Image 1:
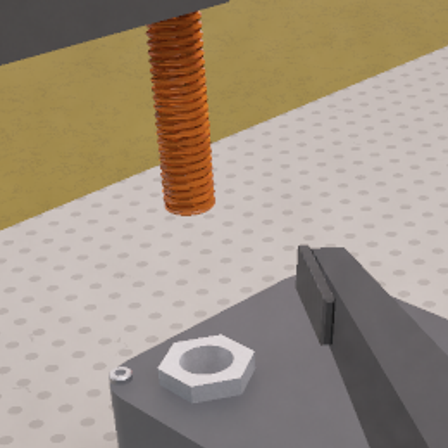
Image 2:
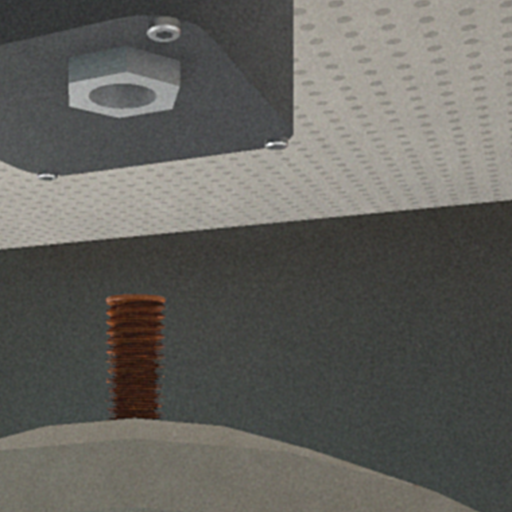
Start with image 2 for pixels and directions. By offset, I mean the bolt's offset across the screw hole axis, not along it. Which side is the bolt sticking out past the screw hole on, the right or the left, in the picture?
right
